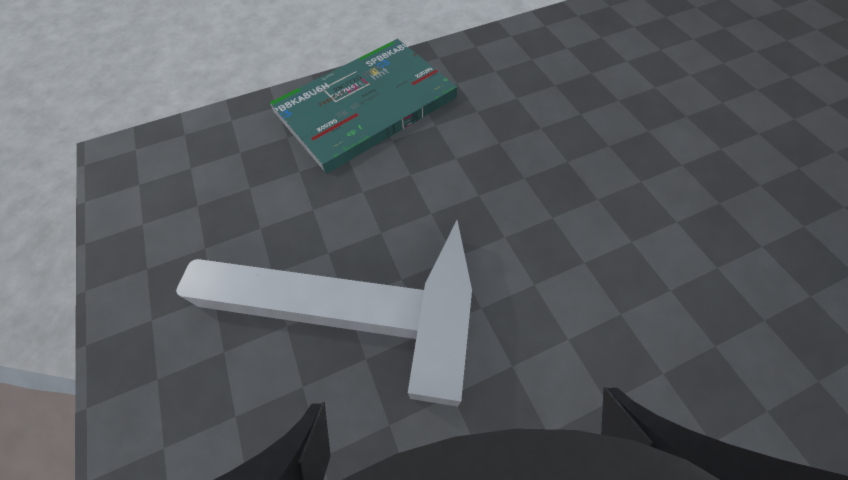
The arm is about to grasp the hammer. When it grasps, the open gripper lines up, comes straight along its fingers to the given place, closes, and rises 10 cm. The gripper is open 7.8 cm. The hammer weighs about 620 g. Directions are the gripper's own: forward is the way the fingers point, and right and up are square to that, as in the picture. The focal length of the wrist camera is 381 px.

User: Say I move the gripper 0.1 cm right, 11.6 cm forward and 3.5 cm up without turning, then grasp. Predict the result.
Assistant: The fingers miss it, and close on air.

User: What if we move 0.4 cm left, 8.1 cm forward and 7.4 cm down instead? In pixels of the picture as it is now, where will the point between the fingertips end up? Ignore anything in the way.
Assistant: (442, 442)

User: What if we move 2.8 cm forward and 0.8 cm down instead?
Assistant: (456, 390)

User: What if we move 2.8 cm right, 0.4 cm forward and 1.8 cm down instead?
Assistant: (557, 459)

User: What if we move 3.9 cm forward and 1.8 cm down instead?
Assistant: (454, 395)

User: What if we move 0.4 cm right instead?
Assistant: (477, 420)

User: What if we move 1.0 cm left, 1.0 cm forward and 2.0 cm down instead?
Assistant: (433, 455)

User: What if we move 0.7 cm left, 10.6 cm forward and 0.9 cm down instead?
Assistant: (429, 311)

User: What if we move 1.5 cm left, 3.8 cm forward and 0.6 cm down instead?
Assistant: (413, 371)
